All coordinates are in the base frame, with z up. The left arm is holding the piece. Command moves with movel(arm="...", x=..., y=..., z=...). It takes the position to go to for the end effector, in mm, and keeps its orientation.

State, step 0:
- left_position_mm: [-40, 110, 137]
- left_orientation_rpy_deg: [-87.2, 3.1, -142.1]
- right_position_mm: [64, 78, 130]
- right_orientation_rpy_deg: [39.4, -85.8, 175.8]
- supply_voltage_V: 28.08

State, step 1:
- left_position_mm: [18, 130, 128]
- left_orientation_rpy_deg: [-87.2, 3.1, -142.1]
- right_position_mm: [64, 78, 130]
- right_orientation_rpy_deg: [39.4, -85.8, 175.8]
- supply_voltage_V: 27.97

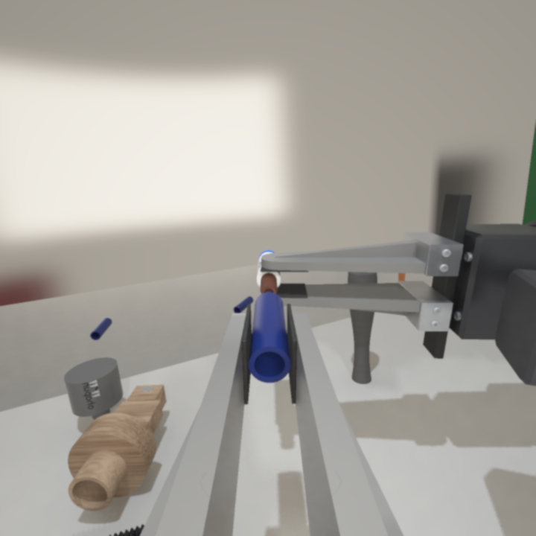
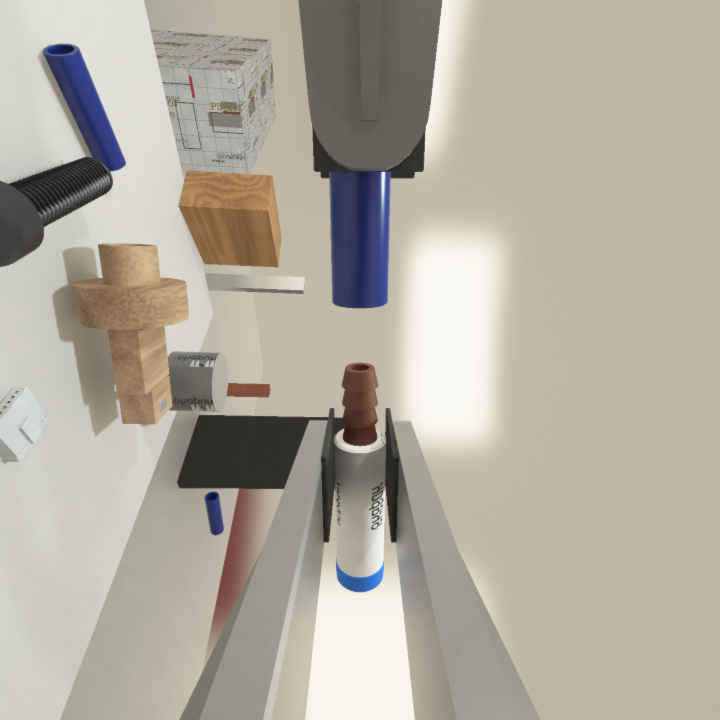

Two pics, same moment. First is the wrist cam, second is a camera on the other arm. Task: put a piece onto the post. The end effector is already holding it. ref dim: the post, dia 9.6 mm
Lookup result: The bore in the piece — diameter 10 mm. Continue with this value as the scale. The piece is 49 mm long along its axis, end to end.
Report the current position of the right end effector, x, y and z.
[64, 78, 130]

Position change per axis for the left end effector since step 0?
[58, 20, -9]
